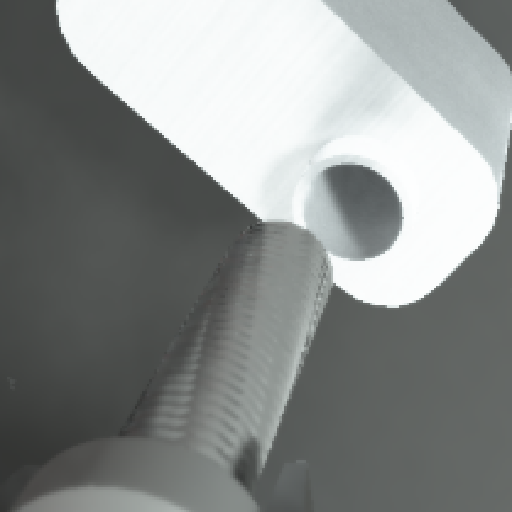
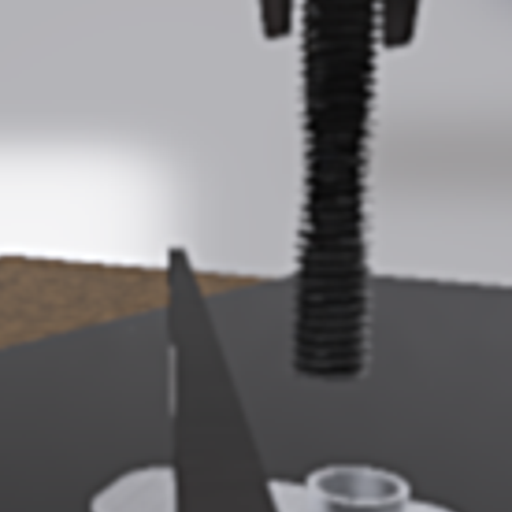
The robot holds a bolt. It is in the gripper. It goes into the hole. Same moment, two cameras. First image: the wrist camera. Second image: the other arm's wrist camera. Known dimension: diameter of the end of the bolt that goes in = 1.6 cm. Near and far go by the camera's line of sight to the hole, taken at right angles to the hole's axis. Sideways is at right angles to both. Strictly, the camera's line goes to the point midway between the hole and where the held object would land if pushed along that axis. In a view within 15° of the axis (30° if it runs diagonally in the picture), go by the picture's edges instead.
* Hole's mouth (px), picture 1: [352, 213]
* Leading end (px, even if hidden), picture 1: [281, 268]
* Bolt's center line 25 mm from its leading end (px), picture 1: [248, 336]
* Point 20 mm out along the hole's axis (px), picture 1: [332, 259]
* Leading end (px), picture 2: [329, 373]
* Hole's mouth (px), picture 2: [357, 485]
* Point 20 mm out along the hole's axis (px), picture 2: [359, 389]
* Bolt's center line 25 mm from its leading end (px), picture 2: [332, 247]
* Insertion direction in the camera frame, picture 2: [0.00, 0.99, 0.12]
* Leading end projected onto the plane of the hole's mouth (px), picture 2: [326, 490]
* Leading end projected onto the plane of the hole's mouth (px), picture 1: [310, 211]
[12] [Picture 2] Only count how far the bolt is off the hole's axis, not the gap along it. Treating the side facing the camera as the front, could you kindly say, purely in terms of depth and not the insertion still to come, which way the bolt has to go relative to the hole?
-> Toward the back
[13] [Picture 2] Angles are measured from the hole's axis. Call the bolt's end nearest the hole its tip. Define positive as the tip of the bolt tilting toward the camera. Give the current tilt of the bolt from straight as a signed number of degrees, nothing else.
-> 3
